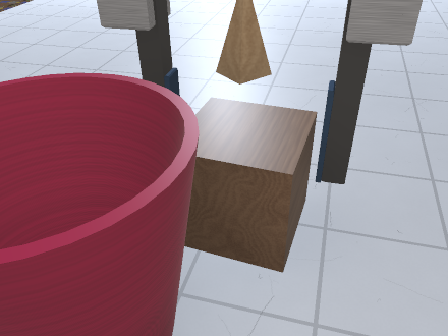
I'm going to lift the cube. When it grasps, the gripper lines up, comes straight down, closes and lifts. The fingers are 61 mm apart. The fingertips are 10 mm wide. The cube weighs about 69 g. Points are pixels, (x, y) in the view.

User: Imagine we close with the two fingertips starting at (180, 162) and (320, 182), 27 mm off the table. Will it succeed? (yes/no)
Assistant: yes
